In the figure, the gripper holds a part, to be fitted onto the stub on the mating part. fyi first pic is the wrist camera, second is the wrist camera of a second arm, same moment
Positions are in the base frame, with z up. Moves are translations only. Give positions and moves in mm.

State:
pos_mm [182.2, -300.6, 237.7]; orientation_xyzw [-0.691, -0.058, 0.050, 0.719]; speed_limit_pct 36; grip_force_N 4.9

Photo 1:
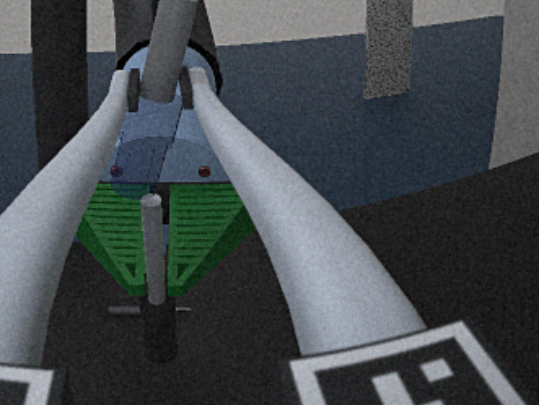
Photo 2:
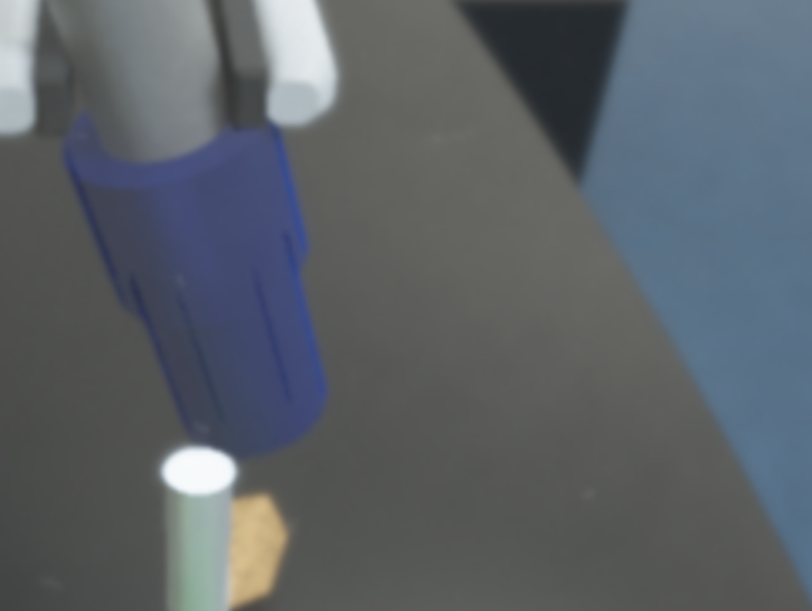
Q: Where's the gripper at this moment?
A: [182.2, -300.6, 237.7]
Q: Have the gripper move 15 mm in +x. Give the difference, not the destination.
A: [15.0, 0.0, 0.0]
